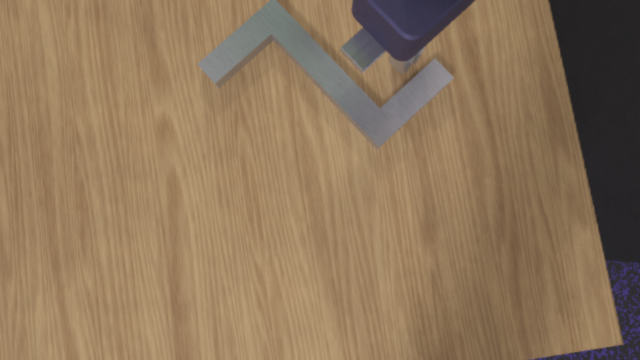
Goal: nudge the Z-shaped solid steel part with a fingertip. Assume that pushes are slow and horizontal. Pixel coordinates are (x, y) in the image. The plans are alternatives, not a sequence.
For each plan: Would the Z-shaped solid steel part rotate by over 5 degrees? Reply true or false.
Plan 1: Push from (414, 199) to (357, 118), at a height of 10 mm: false
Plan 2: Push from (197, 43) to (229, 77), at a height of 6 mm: true
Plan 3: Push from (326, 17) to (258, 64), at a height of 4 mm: true
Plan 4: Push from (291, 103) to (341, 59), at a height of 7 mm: false
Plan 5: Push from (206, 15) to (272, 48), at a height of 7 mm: false
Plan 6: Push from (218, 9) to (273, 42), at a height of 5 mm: false
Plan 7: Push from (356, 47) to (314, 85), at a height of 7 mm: false
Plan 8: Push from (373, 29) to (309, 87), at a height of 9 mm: false
